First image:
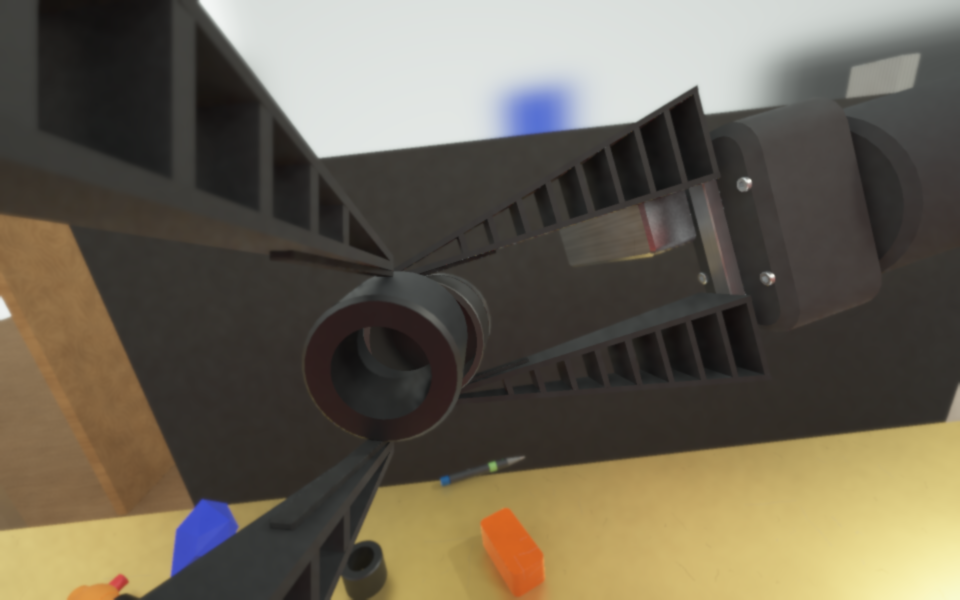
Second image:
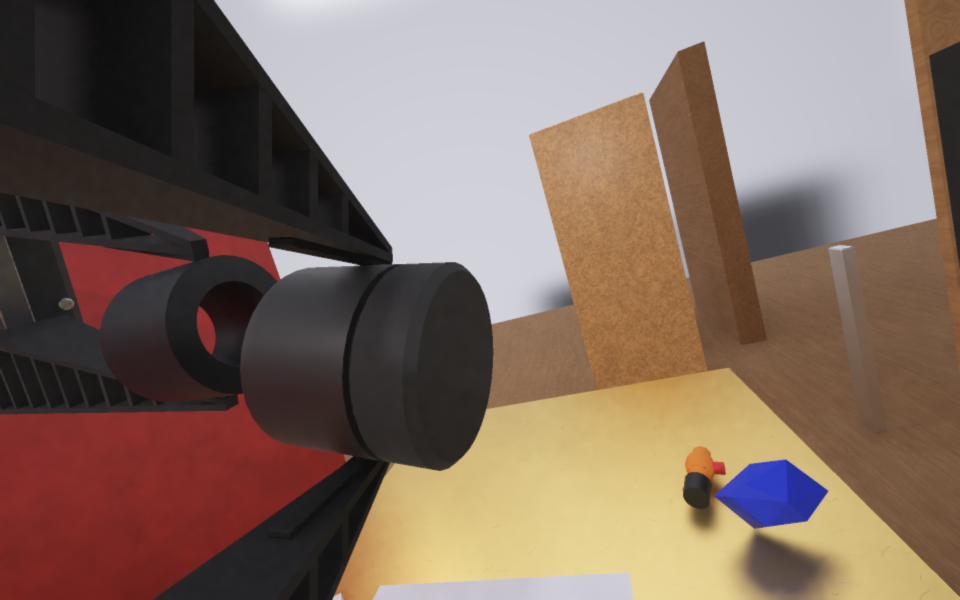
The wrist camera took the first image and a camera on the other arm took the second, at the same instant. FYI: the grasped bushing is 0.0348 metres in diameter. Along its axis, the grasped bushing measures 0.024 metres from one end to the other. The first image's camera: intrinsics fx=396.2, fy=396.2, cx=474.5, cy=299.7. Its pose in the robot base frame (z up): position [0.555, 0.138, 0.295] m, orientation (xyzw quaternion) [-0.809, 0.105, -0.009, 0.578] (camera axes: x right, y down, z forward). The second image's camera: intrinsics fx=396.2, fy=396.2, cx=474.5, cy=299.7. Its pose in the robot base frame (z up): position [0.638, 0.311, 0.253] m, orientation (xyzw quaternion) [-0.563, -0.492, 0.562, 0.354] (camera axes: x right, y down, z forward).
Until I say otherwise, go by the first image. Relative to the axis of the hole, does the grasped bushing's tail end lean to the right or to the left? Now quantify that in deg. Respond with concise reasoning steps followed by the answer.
Leading end at [403, 334]
20 mm back along its center line: [385, 366]
If it were straight, that would be at [378, 353]
The difference has a component of 6.4 px to the right
At about 4.4 px/mm, that's 6.4 / 4.4 = 1.5 mm
Its tail end leans asin(1.5 / 20) = 4° that way, so its leading end points to the left
So: Right, 4°
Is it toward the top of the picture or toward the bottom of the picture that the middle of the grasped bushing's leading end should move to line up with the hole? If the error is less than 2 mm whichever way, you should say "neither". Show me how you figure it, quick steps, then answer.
Leading end at [403, 334], hole at [422, 341]
Gap along the axis ≈ 22.6 mm
Pushed straight in, it lands at [422, 319]
Its miss has a component of 21.7 px toward the top of the picture
Scale that way ≈ 3.0 px/mm
Offset = 21.7 / 3.0 = 7.2 mm
So: Down
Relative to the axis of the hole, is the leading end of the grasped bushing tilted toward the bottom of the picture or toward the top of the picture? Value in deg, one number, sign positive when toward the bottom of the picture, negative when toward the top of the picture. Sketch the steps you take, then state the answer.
Leading end at [403, 334]
20 mm back along its center line: [385, 366]
If it were straight, that would be at [378, 353]
The difference has a component of 13.5 px toward the bottom of the picture
At about 4.41 px/mm, that's 13.5 / 4.41 = 3.1 mm
Its tail end leans asin(3.1 / 20) = 9° that way, so its leading end points toward the top of the picture
So: -9
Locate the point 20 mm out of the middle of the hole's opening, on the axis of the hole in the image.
[406, 357]
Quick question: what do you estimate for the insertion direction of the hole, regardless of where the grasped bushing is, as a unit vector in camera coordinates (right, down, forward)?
[0.10, -0.12, 0.99]
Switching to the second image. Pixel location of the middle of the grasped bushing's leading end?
[240, 323]
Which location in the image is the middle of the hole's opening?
[318, 354]
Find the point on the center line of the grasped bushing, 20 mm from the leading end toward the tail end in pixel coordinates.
[186, 334]
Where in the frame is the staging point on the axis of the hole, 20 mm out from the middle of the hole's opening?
[256, 350]
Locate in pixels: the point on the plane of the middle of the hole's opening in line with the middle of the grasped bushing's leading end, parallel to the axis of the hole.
[310, 325]
